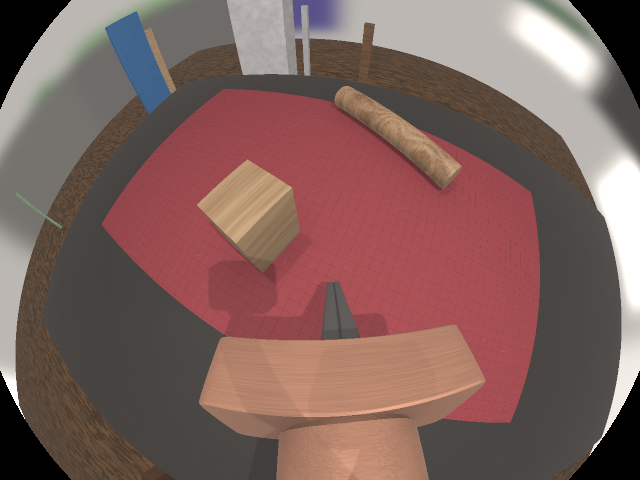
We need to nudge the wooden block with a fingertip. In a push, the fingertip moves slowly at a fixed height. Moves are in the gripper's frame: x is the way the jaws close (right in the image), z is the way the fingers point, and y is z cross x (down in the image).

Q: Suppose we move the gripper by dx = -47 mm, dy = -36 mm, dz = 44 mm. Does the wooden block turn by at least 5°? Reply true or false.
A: true
